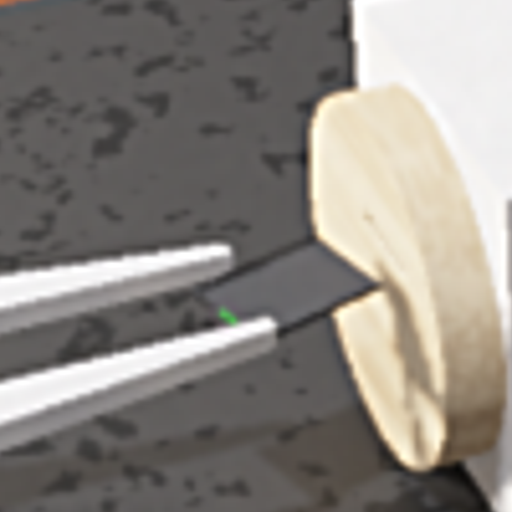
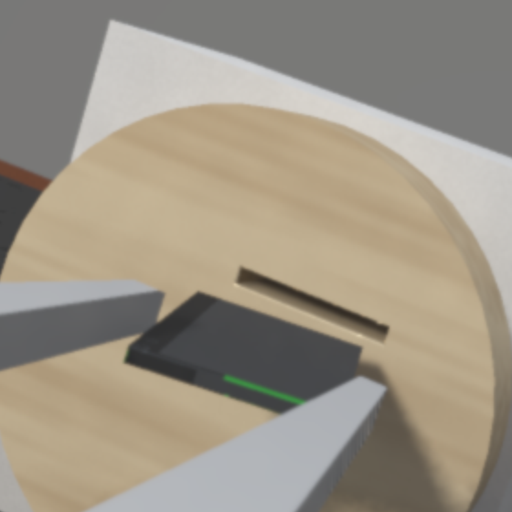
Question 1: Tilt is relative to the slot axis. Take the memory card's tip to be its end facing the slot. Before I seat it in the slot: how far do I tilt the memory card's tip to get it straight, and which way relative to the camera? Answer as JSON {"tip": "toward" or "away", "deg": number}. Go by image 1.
{"tip": "toward", "deg": 13.4}
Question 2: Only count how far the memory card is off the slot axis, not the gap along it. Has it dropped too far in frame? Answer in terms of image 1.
Yes
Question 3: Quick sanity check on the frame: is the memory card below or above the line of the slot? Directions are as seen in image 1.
Below
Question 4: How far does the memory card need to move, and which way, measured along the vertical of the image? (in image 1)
1.6 mm toward the top
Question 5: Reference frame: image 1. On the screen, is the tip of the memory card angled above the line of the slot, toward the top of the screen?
Yes
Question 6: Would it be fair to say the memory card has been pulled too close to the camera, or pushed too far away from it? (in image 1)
pushed
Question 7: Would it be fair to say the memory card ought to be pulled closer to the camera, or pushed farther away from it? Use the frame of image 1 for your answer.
pulled
